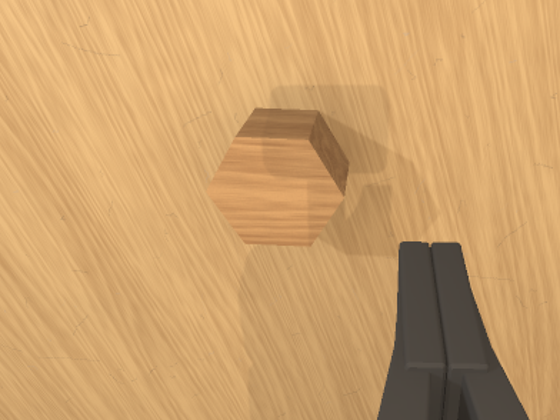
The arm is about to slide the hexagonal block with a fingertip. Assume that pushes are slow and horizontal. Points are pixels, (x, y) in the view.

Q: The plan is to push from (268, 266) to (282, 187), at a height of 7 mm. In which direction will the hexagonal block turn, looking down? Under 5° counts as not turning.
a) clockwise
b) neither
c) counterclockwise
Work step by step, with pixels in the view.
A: In the view, it goes mostly up.
The center of mass is at (282, 175). Projected to the push's height, it's at (286, 166).
The push's line passes through the center of mass.
Pushing up, through the center of mass, slides it with almost no turn.
Answer: b
